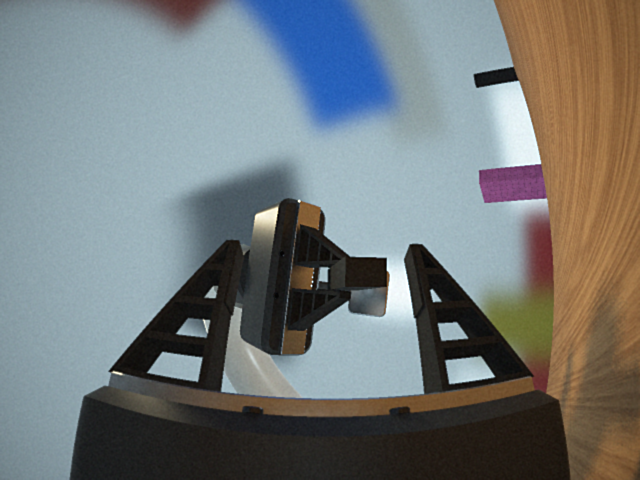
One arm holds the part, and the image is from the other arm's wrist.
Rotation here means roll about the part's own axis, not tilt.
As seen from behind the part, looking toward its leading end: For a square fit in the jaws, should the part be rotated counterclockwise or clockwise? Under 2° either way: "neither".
counterclockwise

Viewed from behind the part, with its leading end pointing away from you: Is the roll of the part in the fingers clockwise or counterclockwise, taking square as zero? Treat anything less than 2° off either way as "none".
clockwise
